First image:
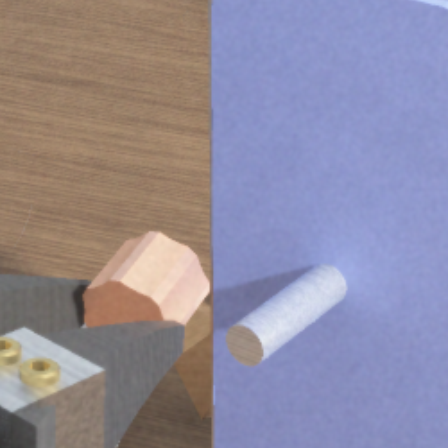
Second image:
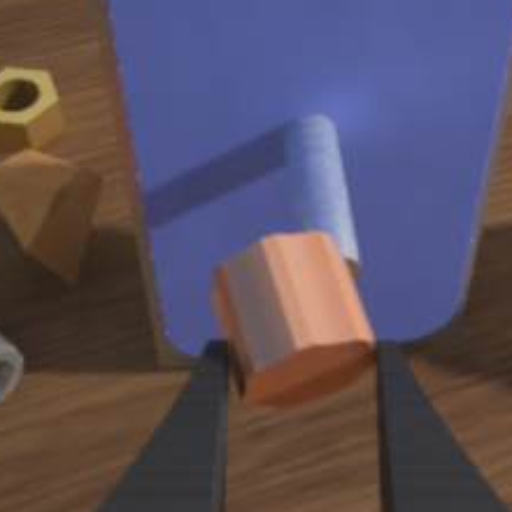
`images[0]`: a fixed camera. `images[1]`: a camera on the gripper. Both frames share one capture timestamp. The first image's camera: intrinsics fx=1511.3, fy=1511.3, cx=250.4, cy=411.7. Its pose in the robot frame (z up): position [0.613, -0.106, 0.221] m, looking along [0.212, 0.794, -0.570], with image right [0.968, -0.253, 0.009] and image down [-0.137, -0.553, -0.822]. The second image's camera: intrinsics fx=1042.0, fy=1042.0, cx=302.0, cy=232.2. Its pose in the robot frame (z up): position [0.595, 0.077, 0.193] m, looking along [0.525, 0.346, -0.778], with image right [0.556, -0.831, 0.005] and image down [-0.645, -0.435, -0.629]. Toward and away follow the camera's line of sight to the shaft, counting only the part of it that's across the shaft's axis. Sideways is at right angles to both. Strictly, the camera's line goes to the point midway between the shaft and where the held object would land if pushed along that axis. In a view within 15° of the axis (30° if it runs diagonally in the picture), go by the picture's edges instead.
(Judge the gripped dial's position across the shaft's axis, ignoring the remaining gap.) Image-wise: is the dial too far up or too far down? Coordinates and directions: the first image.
Too far up
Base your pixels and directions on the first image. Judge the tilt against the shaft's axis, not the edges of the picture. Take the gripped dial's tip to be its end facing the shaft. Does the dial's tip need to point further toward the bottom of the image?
Yes
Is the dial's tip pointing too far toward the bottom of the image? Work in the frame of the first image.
No
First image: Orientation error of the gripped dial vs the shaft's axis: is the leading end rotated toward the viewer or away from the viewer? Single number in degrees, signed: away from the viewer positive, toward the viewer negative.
2
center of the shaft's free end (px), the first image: (244, 345)
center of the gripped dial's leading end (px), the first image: (165, 271)
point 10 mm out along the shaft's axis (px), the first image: (212, 369)
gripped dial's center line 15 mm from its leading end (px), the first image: (126, 322)
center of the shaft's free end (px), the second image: (331, 273)
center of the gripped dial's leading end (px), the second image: (274, 267)
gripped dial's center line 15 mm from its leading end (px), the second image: (310, 375)
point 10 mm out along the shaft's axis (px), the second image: (341, 331)
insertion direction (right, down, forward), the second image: [-0.11, -0.77, 0.62]
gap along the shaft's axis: 1.14 cm
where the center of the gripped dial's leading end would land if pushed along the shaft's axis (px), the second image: (266, 198)
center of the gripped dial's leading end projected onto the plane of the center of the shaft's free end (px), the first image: (204, 246)
